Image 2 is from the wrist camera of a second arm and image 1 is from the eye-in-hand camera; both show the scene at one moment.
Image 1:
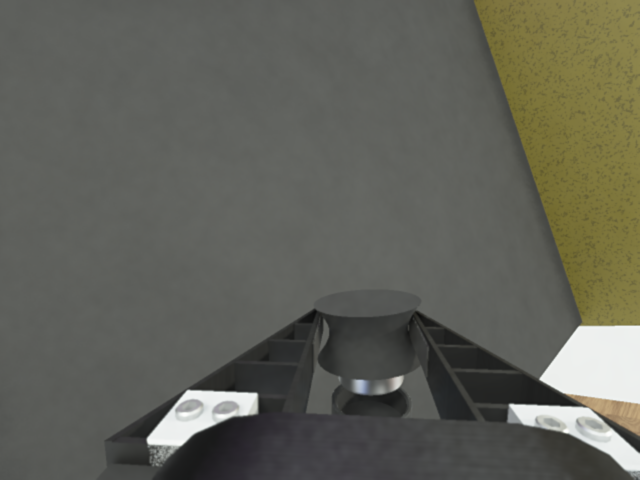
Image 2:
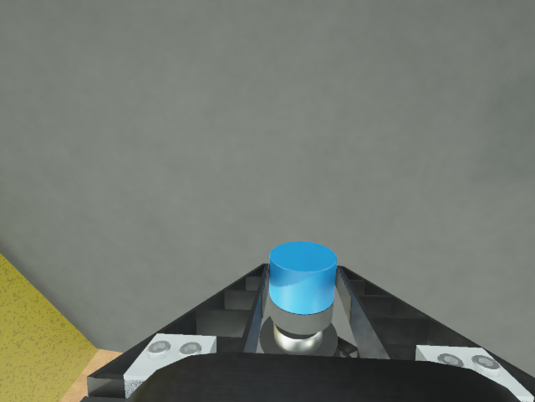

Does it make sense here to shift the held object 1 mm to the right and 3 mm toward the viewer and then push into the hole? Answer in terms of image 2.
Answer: No. Swing the held object's back end 5.5° toward the viewer, pivoting on its leading end. Then make that move, and guide it straight in.
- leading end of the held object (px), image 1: (371, 378)
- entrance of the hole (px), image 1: (371, 398)
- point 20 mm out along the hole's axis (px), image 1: (372, 357)
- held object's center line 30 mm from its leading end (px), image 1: (367, 315)
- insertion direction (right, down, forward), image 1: [0.00, 0.99, 0.15]
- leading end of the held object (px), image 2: (298, 320)
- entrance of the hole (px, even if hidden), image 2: (300, 312)
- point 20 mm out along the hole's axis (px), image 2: (299, 340)
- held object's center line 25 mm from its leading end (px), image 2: (298, 350)
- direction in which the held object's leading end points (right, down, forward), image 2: [-0.03, -0.93, -0.38]
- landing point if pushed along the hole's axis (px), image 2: (298, 309)
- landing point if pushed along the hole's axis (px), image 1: (370, 394)
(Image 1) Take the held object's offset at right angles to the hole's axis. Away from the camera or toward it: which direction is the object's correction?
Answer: Toward the camera.
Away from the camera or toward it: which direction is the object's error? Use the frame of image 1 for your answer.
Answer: Away from the camera.
